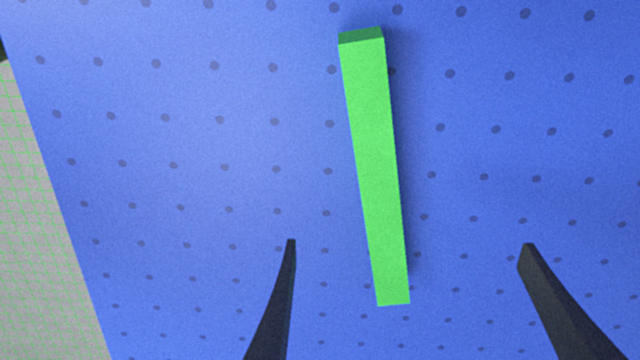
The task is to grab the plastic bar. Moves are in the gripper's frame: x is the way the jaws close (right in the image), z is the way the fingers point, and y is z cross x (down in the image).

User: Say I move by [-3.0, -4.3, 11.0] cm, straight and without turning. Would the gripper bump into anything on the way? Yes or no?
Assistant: Yes

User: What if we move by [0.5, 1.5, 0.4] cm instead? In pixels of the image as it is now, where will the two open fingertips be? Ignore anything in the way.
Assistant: [312, 271] and [521, 275]

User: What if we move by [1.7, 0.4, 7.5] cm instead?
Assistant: [339, 162] and [500, 164]

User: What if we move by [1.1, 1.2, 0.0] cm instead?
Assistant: [326, 274] and [542, 279]

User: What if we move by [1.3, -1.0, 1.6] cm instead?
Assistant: [331, 205] and [545, 208]

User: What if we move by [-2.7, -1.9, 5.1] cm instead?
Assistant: [242, 143] and [426, 145]

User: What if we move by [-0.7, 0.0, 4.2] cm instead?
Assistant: [288, 189] and [472, 191]

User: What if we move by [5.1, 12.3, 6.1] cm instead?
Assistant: [392, 339] and [524, 342]

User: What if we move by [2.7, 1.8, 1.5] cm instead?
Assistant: [365, 262] and [564, 266]
